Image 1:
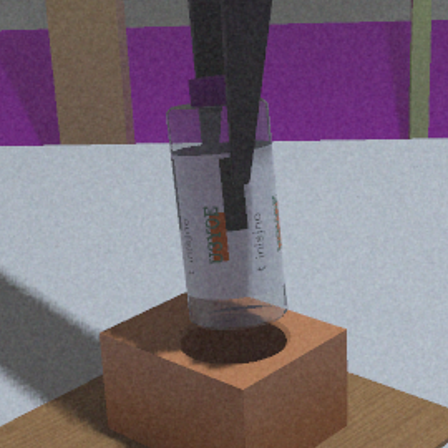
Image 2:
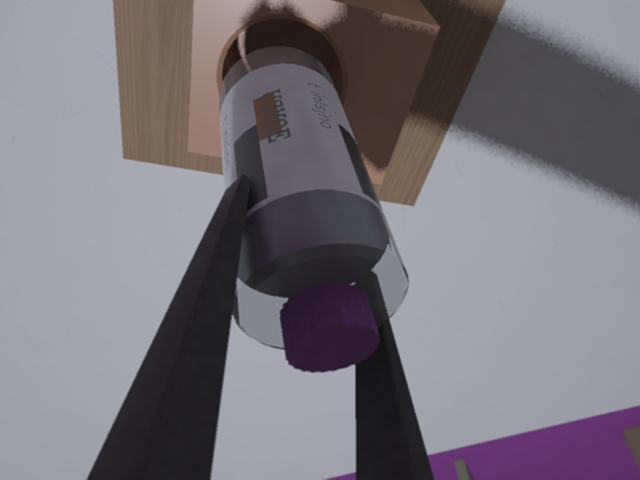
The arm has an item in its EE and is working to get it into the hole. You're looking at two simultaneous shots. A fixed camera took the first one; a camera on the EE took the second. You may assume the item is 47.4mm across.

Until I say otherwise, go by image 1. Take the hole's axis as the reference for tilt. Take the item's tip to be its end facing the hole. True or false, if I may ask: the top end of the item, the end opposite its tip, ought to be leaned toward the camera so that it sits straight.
True
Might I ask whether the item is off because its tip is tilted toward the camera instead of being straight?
Yes
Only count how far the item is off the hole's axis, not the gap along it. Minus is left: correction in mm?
-3.2 mm
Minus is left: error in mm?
3.2 mm
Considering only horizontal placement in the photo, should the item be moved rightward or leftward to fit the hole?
It should be moved leftward.
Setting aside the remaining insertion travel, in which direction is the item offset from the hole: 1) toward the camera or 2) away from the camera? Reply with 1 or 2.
2
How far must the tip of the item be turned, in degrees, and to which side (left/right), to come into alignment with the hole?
3 degrees, left
